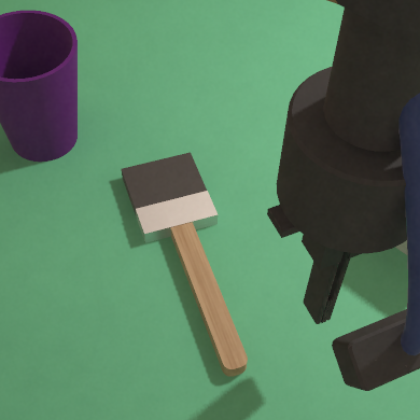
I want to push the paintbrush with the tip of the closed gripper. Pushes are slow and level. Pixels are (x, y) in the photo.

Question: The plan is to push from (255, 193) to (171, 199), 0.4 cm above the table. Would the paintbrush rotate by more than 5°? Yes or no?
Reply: Yes
